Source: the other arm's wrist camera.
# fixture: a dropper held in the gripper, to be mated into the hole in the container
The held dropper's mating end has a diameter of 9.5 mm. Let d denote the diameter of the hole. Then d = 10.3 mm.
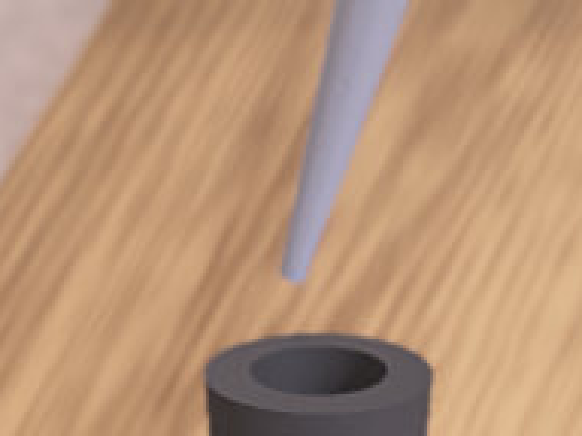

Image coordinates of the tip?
(291, 278)
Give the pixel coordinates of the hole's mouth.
(318, 369)
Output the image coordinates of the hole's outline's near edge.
(319, 395)
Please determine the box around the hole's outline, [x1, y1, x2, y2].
[249, 346, 387, 395]
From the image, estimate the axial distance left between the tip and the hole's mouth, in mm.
5 mm
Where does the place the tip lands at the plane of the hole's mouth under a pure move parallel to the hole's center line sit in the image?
(292, 351)
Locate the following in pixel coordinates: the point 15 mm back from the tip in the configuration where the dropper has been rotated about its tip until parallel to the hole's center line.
(289, 20)
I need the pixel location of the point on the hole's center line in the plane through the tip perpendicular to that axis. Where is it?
(319, 294)
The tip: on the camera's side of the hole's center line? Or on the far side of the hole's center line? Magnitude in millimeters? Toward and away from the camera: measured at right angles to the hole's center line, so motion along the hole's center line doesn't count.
Far side, 4 mm
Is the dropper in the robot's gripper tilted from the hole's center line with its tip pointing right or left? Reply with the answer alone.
Left
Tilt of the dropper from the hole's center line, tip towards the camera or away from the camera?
Towards
